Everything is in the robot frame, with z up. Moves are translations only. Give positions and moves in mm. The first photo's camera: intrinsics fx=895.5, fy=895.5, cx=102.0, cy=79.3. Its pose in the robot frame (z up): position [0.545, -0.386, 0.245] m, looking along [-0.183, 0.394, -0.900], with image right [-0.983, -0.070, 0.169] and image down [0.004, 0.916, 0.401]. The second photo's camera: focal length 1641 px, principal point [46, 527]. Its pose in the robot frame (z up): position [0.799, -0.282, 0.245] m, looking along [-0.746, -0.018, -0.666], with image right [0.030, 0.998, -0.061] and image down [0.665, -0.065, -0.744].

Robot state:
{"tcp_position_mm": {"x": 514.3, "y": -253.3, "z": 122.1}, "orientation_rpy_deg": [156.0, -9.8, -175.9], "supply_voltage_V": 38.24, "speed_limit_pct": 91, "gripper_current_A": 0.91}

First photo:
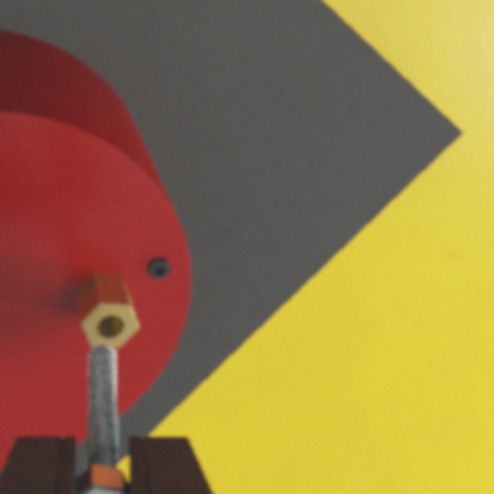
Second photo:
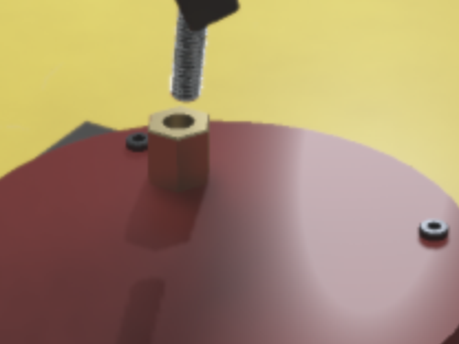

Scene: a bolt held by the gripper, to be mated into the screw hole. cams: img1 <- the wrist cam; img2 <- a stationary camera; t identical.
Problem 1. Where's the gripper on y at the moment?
-253.3 mm
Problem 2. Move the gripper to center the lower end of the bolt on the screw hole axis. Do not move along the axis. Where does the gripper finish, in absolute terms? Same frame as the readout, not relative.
{"x": 511.2, "y": -254.3, "z": 122.1}
